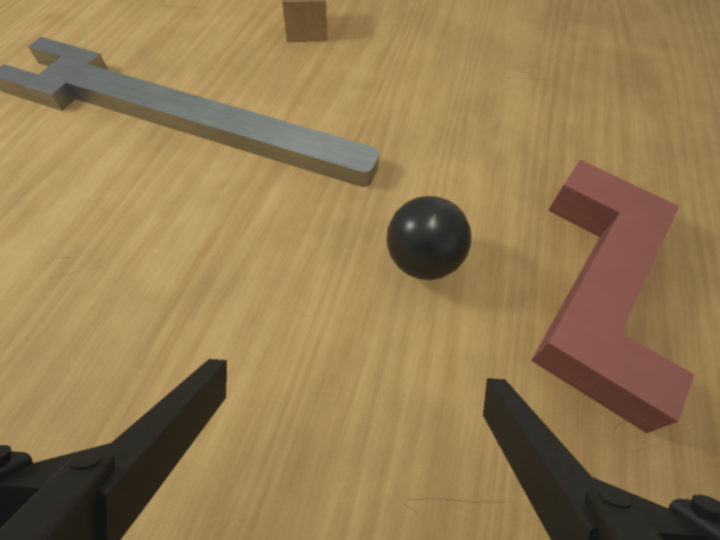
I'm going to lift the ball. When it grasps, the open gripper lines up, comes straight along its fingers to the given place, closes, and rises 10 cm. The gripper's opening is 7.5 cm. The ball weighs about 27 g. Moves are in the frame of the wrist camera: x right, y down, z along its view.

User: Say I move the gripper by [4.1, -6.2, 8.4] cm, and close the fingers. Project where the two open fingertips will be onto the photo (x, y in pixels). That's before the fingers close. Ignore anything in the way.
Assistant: [365, 206] and [521, 216]

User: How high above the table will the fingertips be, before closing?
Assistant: 4.5 cm

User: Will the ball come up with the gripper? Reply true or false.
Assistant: false
